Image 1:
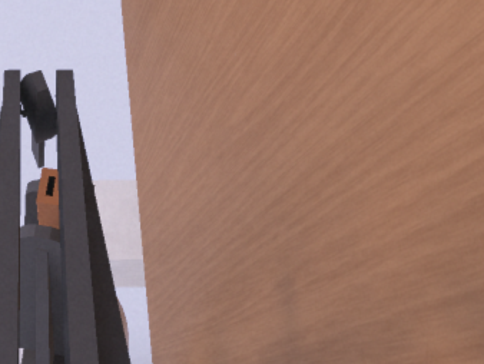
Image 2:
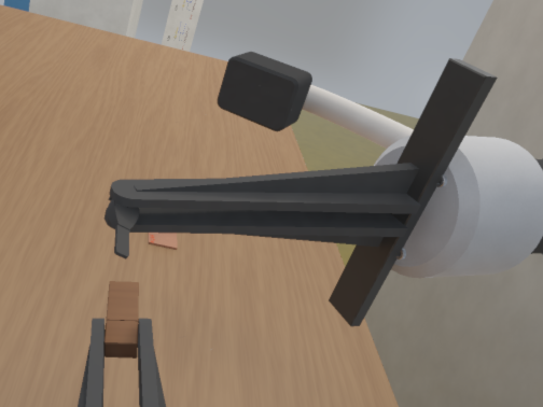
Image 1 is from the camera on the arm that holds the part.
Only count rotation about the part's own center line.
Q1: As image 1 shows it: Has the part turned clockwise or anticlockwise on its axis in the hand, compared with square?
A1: Anticlockwise
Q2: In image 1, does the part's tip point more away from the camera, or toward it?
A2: Away
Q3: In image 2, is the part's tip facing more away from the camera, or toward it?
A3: Toward
